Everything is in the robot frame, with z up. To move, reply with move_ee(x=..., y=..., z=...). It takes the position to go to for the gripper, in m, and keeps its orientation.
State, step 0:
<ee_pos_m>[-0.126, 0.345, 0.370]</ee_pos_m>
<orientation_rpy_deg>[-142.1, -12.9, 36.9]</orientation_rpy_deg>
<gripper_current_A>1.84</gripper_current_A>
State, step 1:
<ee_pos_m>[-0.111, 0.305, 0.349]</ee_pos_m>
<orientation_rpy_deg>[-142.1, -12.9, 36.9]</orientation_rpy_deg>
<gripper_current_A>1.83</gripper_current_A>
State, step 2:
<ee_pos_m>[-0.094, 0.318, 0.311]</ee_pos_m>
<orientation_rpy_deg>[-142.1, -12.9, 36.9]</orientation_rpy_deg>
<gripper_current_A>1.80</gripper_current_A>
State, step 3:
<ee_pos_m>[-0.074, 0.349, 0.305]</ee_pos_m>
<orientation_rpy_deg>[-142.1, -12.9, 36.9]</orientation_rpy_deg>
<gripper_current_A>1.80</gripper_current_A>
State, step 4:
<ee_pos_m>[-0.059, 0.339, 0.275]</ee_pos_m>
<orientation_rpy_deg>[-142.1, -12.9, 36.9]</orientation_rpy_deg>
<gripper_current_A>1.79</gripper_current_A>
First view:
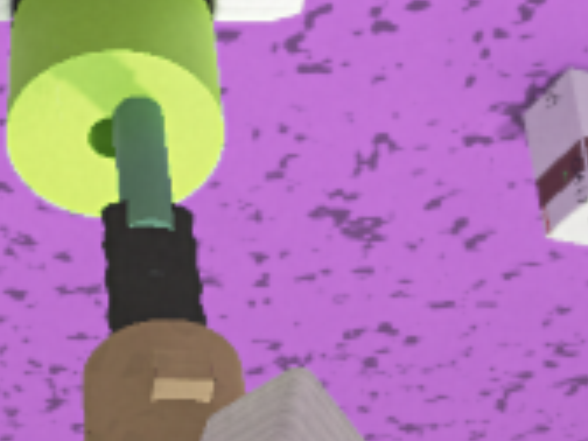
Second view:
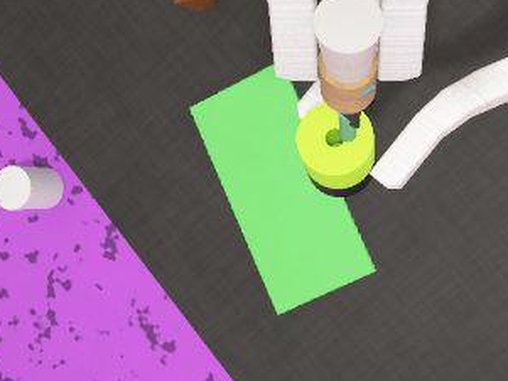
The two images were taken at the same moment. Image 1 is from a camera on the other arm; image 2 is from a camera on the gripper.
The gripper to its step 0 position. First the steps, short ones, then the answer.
Now at [-0.059, 0.339, 0.275]
Move by [-0.067, 0.006, 0.095]
x: -0.059 - 0.067 = -0.126
y: 0.339 + 0.006 = 0.345
z: 0.275 + 0.095 = 0.370
Answer: move_ee(x=-0.126, y=0.345, z=0.370)
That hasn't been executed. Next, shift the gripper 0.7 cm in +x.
move_ee(x=-0.052, y=0.339, z=0.275)
